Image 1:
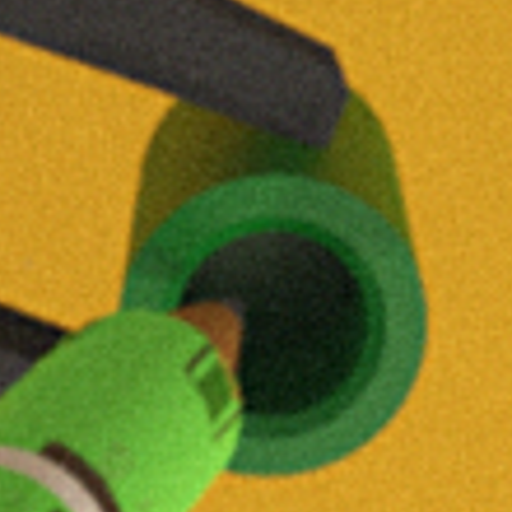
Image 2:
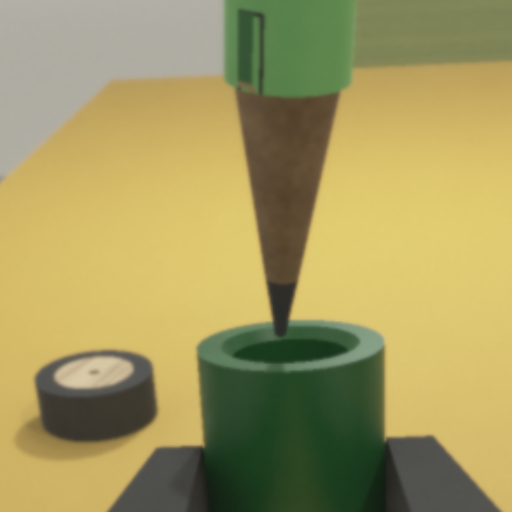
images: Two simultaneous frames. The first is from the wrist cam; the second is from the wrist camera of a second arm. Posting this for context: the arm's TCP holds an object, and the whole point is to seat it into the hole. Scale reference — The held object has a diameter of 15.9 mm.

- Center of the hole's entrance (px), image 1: (270, 329)
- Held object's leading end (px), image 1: (234, 306)
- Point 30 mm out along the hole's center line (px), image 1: (273, 422)
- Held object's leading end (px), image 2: (280, 334)
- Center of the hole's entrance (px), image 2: (290, 343)
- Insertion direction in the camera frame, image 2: [0.05, 0.91, 0.40]
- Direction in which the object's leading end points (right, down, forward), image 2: [-0.02, 0.82, 0.58]
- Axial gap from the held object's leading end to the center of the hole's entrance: 2 mm
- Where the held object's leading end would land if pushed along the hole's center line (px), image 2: (281, 351)
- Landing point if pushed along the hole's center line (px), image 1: (234, 299)

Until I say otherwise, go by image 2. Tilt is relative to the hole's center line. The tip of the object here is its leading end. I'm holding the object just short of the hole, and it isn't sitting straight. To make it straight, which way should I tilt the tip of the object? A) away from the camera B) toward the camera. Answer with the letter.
B

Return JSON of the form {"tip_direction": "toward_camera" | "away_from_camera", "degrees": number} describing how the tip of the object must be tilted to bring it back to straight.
{"tip_direction": "toward_camera", "degrees": 11}

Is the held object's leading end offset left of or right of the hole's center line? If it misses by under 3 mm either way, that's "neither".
neither

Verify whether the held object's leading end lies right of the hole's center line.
No

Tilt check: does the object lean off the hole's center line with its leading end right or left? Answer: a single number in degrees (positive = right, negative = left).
-4

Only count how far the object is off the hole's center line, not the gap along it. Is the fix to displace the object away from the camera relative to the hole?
Yes

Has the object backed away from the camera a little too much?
No
